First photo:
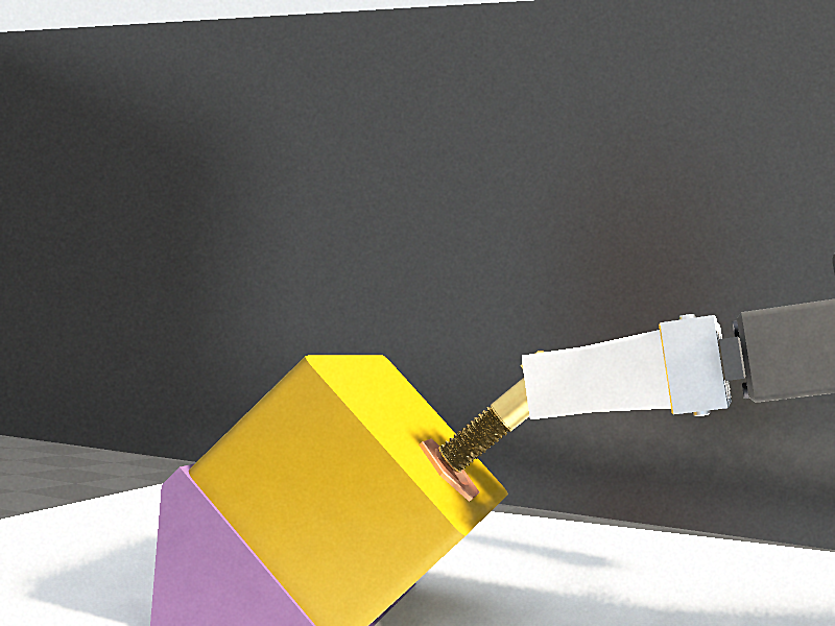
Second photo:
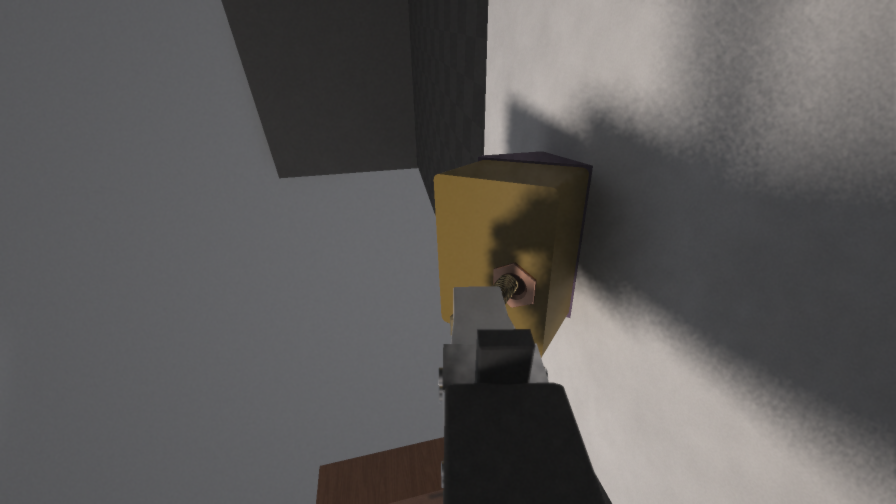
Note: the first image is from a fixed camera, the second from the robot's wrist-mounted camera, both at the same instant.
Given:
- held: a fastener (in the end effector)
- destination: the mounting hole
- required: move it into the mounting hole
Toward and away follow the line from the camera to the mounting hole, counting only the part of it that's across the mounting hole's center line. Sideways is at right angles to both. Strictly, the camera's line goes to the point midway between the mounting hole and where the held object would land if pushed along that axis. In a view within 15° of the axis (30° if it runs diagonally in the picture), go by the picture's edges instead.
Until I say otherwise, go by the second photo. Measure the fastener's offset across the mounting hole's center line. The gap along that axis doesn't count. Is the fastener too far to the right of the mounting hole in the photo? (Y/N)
N

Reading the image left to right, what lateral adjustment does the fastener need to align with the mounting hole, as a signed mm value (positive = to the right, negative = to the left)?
+3.2 mm

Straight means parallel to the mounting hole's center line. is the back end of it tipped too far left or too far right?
right

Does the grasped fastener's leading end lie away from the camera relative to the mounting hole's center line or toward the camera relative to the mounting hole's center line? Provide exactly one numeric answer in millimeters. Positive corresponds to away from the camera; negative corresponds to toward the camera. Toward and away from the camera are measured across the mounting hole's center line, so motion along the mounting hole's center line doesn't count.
-0.2
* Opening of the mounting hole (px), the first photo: (451, 467)
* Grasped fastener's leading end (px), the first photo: (448, 460)
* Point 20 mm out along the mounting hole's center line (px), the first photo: (493, 428)
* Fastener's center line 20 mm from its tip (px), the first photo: (492, 424)
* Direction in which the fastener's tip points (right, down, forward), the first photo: [-0.75, 0.64, 0.15]
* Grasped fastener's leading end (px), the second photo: (508, 282)
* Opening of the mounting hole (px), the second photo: (512, 286)
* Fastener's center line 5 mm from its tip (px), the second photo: (505, 286)
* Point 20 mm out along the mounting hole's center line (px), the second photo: (496, 303)
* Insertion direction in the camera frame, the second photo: [0.57, -0.36, 0.74]
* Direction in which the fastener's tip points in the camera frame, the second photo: [0.52, -0.38, 0.77]
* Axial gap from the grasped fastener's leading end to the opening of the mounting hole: 0.5 mm
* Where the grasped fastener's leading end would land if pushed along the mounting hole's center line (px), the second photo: (508, 282)
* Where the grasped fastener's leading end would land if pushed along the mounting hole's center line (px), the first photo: (448, 461)
